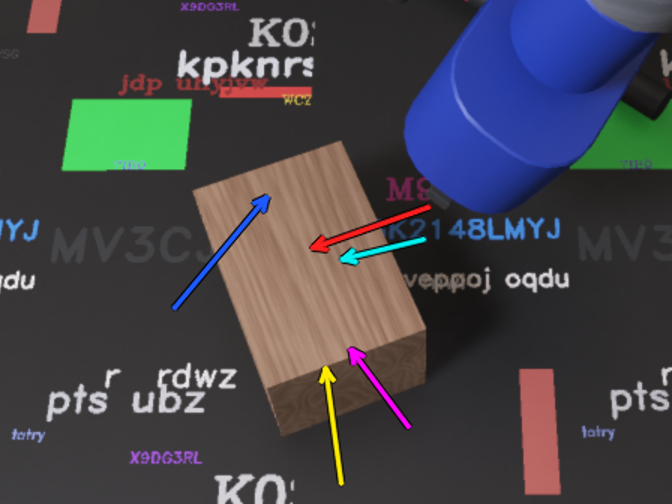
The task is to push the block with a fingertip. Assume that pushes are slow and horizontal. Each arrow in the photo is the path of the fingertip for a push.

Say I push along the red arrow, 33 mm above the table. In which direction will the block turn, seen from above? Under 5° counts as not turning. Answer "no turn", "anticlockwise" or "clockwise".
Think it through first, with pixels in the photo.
The push goes from [428, 207] to [313, 247].
In the photo, it goes mostly left.
The center of mass is at [311, 288]. Projected to the push's height, it's at [310, 281].
The push's line passes above the center of mass.
Pushing left, above the center of mass, turns it counterclockwise.
Answer: anticlockwise
